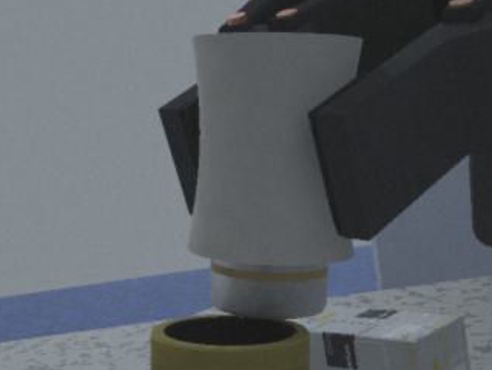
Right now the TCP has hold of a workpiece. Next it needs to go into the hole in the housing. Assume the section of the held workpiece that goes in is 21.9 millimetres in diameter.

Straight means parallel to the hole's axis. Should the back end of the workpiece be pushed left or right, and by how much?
Left, 2.2°

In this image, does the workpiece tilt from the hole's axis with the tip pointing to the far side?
Yes

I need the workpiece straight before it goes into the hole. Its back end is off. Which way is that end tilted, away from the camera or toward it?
Toward the camera.

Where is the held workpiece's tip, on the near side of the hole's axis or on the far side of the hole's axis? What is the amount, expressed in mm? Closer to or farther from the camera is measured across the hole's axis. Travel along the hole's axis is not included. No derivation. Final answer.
8.9 mm to the far side

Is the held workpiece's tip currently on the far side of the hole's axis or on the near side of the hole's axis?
Far side
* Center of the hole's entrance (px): [229, 330]
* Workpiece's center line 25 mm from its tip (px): [272, 174]
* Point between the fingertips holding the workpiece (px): [257, 170]
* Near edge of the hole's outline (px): [228, 345]
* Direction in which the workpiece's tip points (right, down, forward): [-0.02, 1.00, 0.08]
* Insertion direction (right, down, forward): [0.01, 1.00, 0.05]
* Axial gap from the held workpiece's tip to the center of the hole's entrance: 2.7 mm
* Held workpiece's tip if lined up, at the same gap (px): [229, 315]
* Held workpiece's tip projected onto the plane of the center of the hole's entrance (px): [268, 319]
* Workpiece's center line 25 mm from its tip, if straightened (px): [266, 174]
